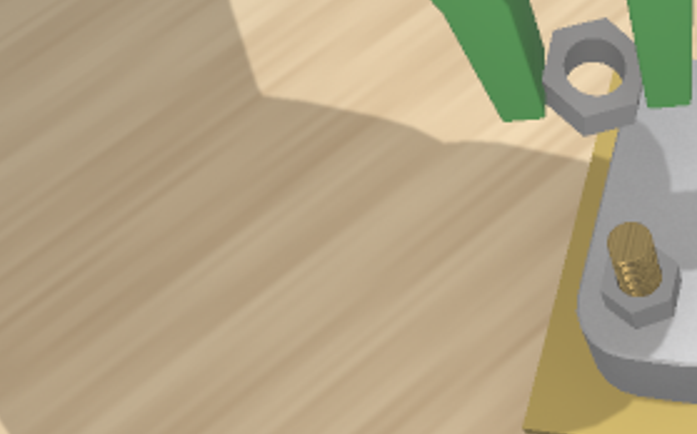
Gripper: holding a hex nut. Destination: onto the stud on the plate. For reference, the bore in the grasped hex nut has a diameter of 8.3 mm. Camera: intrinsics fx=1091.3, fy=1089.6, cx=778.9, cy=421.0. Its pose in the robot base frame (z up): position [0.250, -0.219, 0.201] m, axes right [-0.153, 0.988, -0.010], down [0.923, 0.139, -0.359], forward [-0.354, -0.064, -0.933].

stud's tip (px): [629, 240]
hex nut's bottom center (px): [594, 89]
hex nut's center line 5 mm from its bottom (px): [595, 73]
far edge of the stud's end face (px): [624, 221]
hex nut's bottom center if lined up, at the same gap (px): [596, 117]
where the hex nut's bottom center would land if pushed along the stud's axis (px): [627, 216]
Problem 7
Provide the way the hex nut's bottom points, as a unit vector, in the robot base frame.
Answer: [-0.17, -0.21, -0.96]
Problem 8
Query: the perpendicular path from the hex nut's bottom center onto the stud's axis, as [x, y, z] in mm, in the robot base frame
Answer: [4.6, 1.3, 0.0]
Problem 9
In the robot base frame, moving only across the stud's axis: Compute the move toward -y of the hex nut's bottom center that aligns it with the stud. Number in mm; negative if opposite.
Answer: -1.3
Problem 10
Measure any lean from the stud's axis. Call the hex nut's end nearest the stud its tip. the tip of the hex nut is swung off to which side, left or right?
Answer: left
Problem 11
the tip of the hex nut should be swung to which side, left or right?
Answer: right
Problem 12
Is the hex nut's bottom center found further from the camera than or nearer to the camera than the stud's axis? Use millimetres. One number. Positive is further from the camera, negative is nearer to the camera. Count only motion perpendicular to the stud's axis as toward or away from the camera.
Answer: 4.7
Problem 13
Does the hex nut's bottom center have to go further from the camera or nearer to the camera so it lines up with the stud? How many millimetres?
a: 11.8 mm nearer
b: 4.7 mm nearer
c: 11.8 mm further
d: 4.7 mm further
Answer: b
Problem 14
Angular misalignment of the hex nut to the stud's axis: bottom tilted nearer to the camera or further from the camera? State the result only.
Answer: further
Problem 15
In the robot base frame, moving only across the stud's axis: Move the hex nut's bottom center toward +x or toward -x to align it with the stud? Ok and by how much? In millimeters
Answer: 4.6 mm +x
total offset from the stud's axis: 4.8 mm
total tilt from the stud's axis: 15.8°
